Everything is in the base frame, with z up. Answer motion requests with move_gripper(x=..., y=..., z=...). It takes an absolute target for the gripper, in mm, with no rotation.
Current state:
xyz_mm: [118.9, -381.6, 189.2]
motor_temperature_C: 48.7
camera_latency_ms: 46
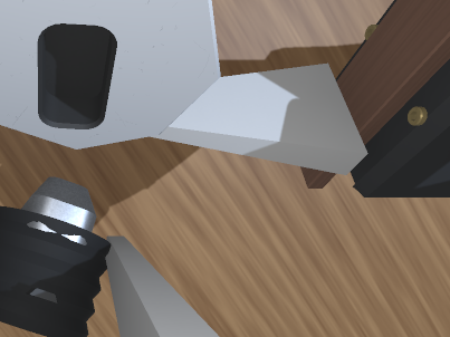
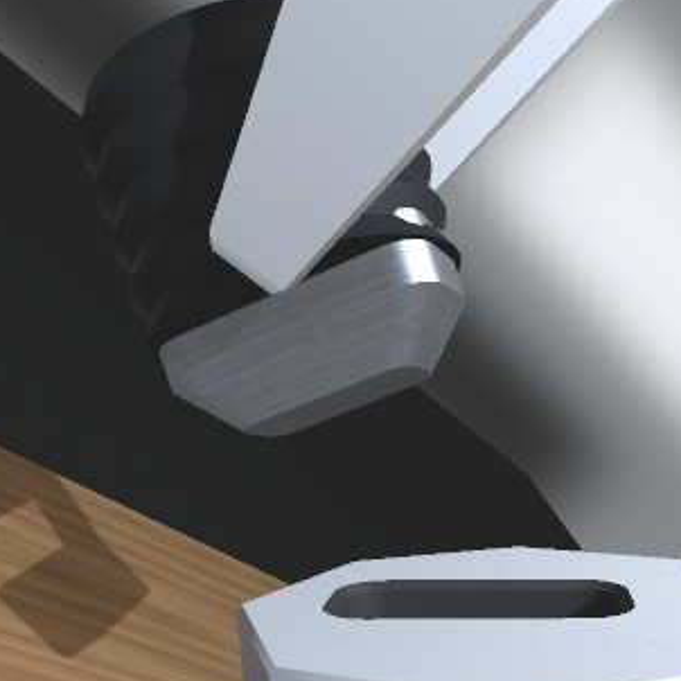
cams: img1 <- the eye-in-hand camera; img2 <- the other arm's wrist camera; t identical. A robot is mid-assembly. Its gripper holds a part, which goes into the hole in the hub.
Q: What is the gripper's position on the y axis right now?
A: -381.6 mm

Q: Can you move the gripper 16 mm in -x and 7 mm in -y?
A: move_gripper(x=102.9, y=-388.6, z=189.2)
